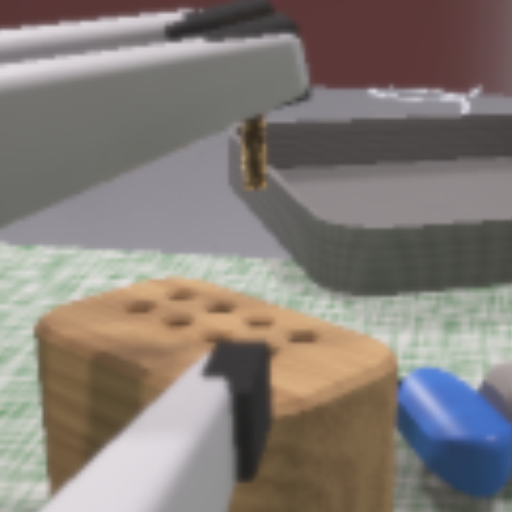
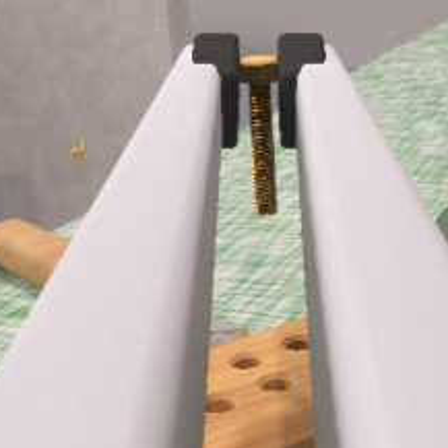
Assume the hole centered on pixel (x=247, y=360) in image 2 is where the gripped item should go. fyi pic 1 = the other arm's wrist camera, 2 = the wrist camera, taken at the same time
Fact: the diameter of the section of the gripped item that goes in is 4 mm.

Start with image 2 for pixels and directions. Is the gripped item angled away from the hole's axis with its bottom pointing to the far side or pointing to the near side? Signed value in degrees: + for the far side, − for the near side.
2.1
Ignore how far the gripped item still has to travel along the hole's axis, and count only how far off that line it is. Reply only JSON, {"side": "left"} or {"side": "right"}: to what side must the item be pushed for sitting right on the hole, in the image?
{"side": "left"}
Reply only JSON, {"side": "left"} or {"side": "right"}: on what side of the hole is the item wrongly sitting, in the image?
{"side": "right"}
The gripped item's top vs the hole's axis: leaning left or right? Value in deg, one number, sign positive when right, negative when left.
2.3
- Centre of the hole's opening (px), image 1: (259, 321)
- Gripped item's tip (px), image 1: (255, 188)
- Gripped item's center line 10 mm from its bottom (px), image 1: (252, 128)
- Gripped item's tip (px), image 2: (266, 212)
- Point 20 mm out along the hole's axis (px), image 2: (235, 245)
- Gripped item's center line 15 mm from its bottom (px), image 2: (261, 123)
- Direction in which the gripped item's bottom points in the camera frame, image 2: [0.05, 0.99, 0.16]
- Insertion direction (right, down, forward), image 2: [0.09, 0.99, 0.13]
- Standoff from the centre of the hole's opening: 0.0256 m
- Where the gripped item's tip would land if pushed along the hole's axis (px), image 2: (279, 361)
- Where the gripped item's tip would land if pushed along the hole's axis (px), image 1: (258, 333)
